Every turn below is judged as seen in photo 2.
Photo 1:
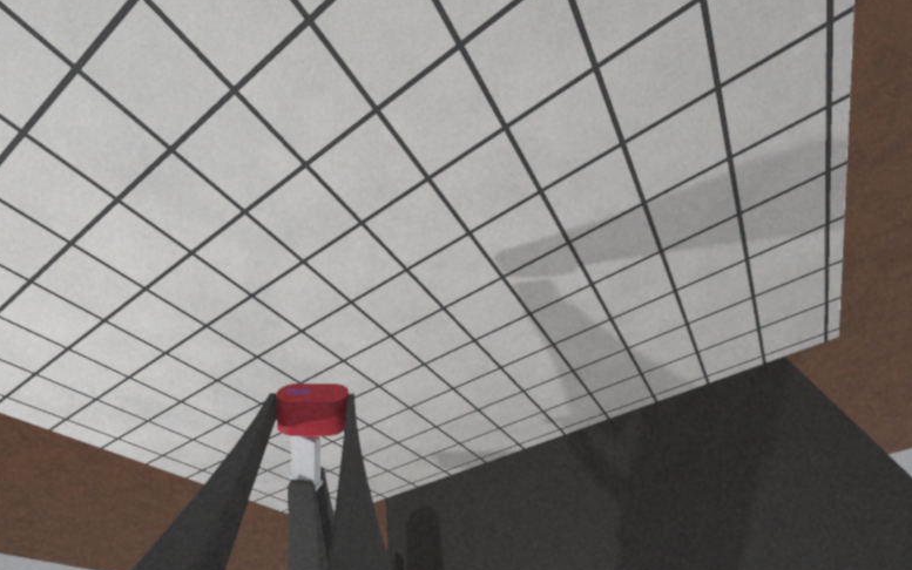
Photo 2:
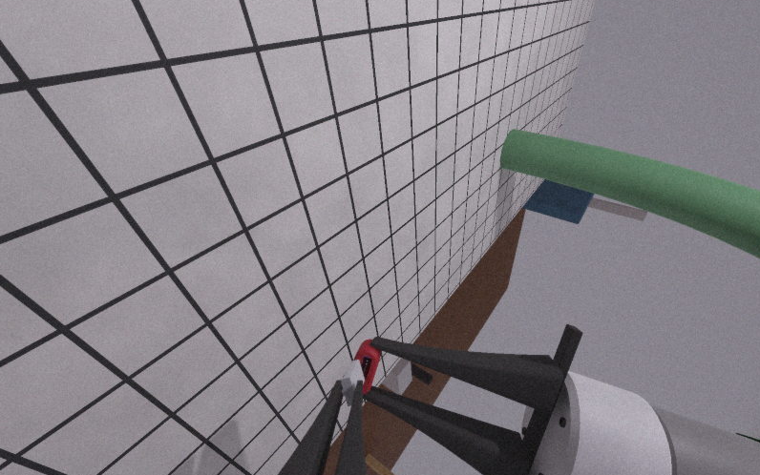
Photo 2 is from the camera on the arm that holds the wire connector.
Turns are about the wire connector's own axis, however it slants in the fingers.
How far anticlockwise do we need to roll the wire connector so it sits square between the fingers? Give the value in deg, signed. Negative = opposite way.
-15
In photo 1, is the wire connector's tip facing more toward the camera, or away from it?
toward
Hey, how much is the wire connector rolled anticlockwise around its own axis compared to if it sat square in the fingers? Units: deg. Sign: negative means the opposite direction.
15
